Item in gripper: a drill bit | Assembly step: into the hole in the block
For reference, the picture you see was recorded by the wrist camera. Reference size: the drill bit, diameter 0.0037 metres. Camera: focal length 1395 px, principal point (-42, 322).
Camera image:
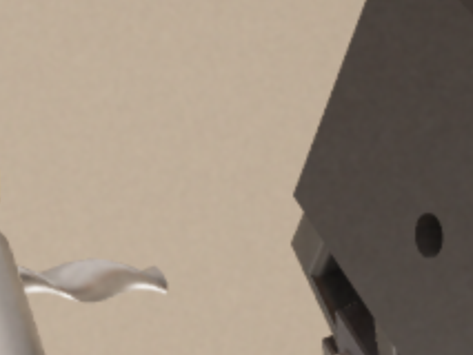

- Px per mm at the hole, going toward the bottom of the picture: 11.3

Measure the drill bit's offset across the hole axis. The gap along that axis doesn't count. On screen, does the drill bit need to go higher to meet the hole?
Yes
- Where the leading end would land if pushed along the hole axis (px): (428, 255)
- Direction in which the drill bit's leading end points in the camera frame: [0.94, -0.03, 0.33]

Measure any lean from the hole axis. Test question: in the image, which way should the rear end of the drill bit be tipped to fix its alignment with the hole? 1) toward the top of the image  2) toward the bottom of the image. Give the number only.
2

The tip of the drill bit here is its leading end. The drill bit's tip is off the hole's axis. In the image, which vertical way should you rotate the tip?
Up
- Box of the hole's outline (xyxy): [414, 212, 442, 258]
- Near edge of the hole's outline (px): (442, 234)
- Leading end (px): (158, 279)
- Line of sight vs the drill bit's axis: 62 deg
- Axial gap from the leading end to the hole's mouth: 26.0 mm
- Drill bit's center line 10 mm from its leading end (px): (48, 282)
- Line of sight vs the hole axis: 55 deg
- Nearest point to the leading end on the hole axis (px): (158, 258)
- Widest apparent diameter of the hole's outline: 46 px
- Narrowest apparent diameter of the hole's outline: 28 px

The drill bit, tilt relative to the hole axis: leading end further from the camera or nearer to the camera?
Further

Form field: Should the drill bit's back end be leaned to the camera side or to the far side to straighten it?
The back end should be leaned 3° to the far side.
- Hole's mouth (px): (428, 235)
